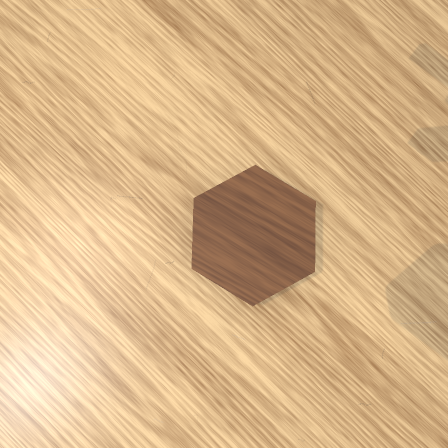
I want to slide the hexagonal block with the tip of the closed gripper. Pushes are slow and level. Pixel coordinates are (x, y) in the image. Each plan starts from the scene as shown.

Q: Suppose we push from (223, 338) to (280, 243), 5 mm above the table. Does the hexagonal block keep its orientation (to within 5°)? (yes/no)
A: no

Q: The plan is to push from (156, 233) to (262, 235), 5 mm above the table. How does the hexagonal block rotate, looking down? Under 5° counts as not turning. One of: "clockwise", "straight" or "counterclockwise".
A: straight

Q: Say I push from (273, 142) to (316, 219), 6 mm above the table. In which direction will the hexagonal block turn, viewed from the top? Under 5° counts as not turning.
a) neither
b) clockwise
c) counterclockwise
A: b
